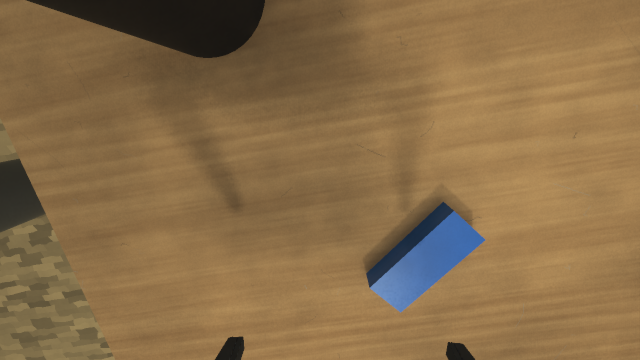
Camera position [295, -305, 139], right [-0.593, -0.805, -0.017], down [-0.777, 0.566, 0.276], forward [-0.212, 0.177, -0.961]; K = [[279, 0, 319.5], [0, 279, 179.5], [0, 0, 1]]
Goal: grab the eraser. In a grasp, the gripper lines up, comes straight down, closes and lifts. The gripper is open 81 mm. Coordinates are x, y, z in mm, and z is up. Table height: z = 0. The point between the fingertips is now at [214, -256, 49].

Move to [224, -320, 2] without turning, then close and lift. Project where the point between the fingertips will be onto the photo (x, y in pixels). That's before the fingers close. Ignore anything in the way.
[429, 196]

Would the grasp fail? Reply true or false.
true
